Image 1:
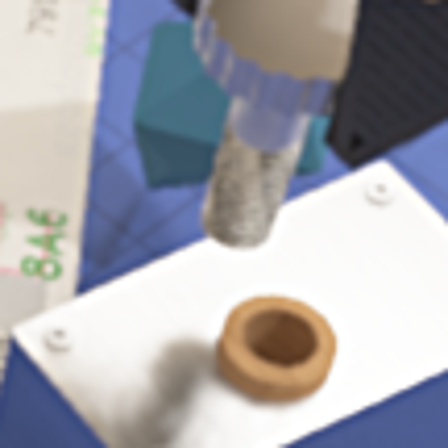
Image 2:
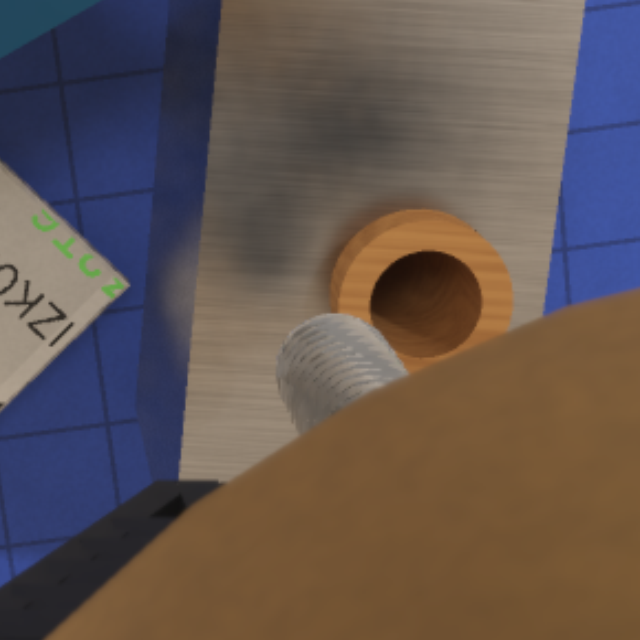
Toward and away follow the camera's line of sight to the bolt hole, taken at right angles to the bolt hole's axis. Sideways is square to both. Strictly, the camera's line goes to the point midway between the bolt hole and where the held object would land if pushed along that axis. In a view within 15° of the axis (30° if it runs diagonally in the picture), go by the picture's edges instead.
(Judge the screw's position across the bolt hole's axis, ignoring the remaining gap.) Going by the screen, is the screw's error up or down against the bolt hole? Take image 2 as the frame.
The error is down on the screen.

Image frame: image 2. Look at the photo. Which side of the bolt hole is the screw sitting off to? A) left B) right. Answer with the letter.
A

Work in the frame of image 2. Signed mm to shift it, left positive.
-13.5 mm
